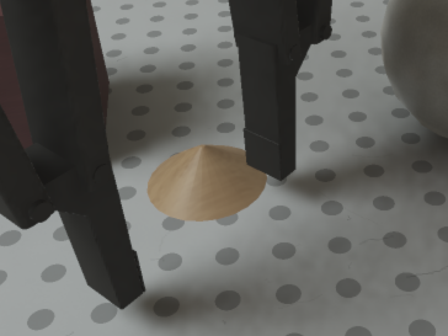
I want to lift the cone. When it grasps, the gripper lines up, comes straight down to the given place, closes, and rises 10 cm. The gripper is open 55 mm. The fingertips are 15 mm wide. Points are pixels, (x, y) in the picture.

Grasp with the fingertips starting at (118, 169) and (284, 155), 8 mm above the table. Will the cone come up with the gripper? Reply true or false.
false
